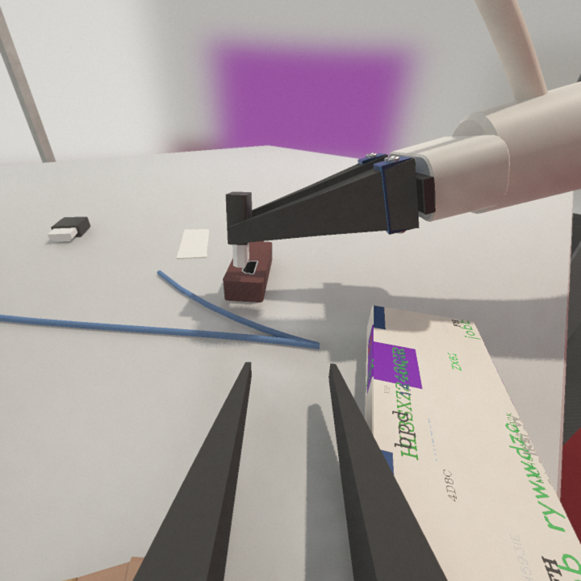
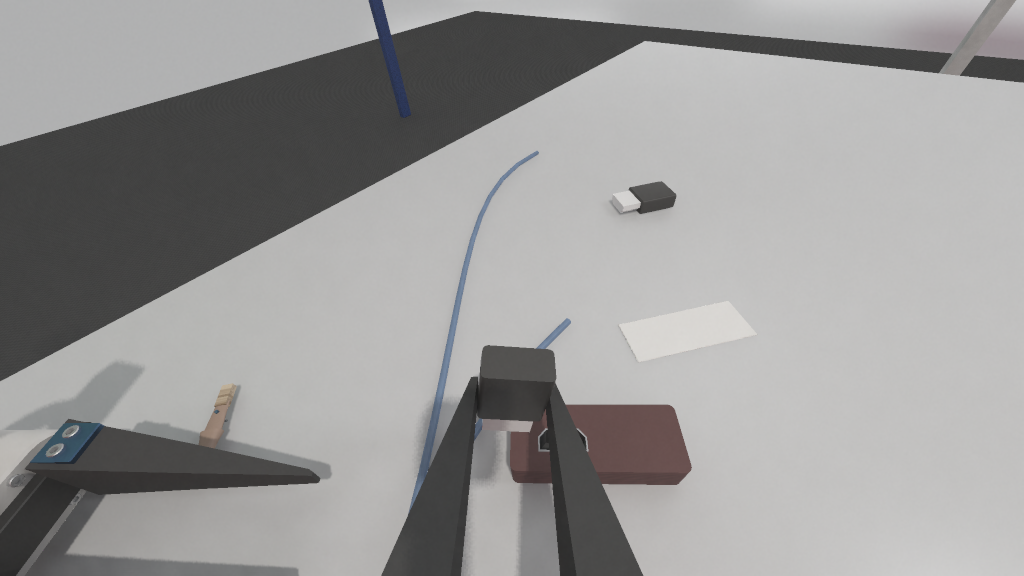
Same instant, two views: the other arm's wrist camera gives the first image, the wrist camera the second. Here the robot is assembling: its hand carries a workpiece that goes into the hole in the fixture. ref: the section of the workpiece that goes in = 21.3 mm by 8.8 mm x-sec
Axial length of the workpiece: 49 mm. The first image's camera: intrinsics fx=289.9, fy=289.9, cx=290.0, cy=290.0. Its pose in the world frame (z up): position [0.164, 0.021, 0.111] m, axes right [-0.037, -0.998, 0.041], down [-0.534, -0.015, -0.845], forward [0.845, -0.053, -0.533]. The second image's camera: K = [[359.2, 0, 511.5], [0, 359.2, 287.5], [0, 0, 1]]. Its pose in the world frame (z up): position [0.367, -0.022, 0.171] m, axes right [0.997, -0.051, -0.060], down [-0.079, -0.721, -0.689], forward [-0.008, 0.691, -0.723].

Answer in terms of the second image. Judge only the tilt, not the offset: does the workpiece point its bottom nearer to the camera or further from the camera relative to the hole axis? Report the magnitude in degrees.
0°
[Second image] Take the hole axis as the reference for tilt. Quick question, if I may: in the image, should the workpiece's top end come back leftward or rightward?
It should come back 9° leftward.
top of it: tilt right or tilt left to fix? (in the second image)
left
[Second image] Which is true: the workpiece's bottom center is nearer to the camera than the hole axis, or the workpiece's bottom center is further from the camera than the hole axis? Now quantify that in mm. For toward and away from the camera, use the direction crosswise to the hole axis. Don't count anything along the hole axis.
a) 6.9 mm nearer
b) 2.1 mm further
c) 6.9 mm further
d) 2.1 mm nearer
b
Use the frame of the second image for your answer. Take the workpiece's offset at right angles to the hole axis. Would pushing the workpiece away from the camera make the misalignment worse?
Yes
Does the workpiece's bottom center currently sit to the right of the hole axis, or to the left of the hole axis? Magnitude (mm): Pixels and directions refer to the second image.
26.0 mm left
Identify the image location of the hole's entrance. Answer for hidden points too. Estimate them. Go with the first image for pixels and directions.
(249, 267)
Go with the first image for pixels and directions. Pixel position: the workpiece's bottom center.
(241, 263)
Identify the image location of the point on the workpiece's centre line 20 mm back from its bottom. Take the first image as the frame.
(240, 236)
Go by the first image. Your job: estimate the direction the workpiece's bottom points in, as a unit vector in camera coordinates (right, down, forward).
[-0.04, 0.92, 0.39]
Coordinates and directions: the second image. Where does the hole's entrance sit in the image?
(562, 439)
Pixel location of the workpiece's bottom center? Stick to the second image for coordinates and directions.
(506, 421)
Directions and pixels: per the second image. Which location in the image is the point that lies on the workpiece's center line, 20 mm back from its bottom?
(510, 401)
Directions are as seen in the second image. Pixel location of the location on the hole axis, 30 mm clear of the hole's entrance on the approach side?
(565, 412)
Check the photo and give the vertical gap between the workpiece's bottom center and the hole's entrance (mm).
16.7
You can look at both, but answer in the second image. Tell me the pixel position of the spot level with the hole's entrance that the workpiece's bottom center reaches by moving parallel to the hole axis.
(508, 436)
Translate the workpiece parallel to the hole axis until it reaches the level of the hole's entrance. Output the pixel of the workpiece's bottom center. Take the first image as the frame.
(242, 282)
